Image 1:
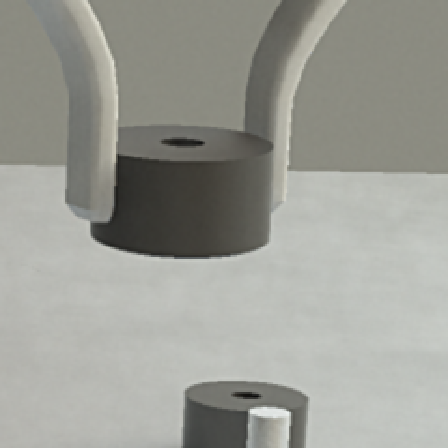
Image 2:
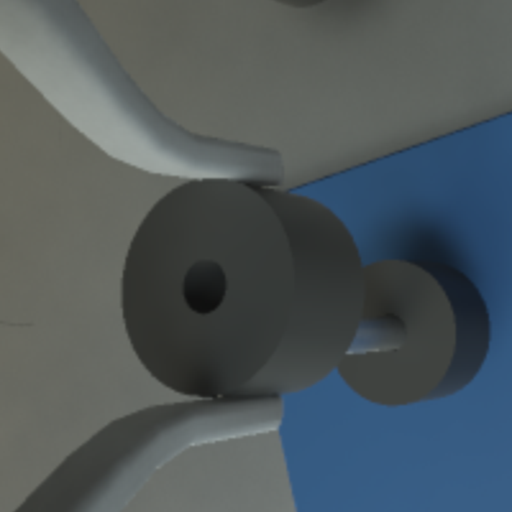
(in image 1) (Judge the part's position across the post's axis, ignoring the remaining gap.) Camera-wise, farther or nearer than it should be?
Farther
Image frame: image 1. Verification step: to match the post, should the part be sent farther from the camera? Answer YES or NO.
NO
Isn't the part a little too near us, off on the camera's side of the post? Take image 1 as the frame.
No
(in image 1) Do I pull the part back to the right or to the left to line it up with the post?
right
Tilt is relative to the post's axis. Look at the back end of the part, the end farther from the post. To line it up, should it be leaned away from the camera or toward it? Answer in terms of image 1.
Away
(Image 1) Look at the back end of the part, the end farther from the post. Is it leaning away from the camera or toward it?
Toward it
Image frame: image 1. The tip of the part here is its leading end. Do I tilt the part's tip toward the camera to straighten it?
Yes.
